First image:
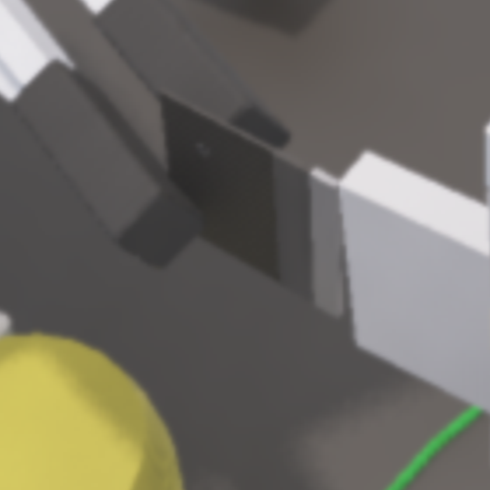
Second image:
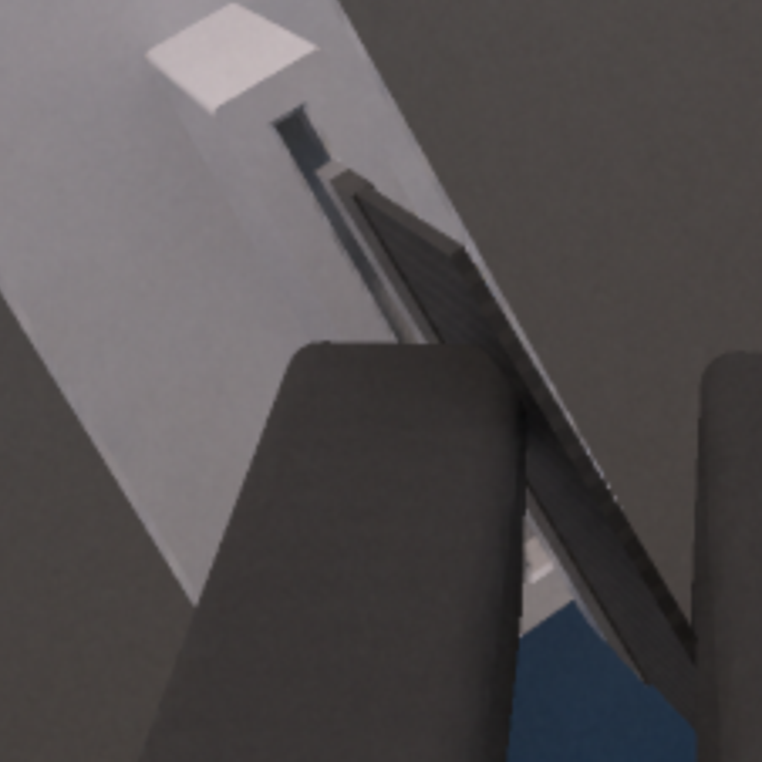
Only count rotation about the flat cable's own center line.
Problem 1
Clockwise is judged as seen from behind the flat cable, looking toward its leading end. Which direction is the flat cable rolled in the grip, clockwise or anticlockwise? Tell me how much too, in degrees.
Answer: anticlockwise, 32.6 deg

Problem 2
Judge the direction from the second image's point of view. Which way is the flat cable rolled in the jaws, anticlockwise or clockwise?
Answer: anticlockwise

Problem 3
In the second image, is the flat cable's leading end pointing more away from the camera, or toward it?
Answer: away

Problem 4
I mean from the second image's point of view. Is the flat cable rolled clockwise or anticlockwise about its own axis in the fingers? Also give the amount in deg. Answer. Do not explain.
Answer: anticlockwise, 32.6 deg

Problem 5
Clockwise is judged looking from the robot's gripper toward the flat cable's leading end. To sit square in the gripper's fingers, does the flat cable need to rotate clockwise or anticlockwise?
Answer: clockwise
